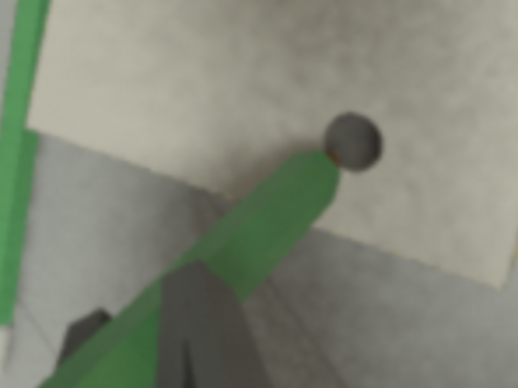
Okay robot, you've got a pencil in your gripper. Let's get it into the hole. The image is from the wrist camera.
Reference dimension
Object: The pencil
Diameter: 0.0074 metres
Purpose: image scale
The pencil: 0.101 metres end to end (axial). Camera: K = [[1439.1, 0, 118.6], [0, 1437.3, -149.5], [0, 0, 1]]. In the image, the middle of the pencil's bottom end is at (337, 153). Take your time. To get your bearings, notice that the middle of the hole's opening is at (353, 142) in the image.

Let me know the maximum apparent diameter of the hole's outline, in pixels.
63 px
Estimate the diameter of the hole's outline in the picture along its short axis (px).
57 px
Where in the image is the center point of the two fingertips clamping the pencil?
(150, 307)
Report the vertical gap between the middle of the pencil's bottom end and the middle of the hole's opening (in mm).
0 mm
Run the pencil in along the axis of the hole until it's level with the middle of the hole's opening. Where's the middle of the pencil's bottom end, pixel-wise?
(337, 153)
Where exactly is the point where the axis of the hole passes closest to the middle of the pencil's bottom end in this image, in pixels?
(352, 142)
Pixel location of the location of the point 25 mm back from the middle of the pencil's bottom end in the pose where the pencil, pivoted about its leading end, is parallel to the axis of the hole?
(284, 208)
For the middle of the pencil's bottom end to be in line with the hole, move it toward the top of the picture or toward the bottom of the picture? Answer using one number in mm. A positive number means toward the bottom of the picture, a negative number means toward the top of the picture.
-2
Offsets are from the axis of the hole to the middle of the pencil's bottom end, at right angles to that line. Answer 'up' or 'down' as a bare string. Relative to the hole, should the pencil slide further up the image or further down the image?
up
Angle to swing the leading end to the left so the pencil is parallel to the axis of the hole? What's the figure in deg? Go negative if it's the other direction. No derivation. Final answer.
1.2
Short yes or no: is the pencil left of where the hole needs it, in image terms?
Yes
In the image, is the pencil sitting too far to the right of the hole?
No
